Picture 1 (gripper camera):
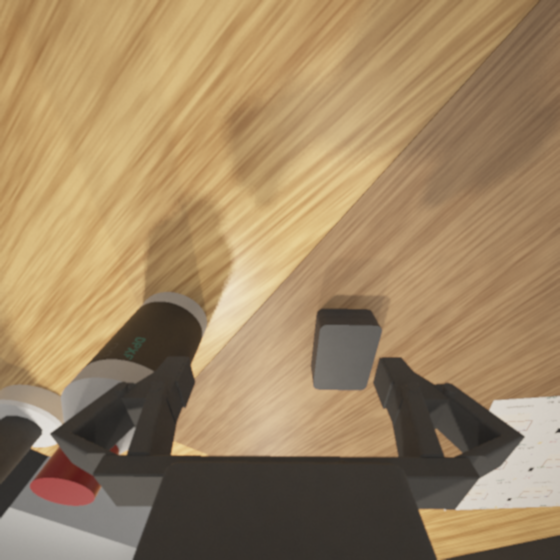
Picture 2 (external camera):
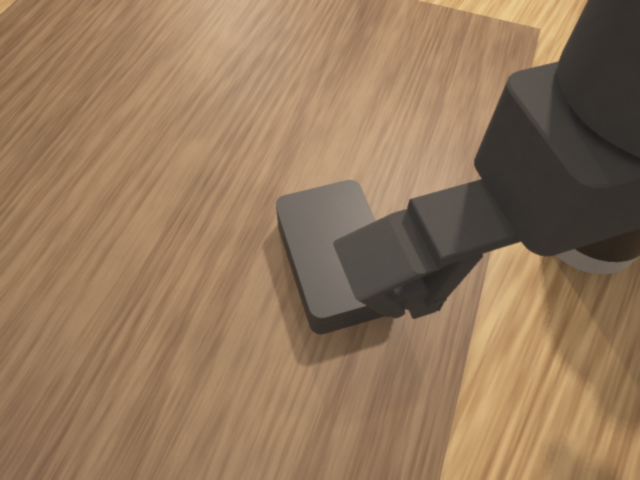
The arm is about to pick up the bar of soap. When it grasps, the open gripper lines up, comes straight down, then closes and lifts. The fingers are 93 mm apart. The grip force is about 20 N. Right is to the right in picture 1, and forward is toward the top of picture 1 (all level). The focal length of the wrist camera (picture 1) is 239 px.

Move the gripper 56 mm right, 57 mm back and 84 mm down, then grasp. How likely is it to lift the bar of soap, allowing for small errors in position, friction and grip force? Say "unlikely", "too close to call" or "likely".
likely

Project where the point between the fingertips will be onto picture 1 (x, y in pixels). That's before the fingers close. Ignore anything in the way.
(343, 341)

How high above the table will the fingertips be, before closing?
11 mm

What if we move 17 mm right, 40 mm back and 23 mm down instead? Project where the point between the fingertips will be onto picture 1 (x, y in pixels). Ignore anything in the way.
(307, 384)

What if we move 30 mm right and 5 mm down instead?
(341, 362)
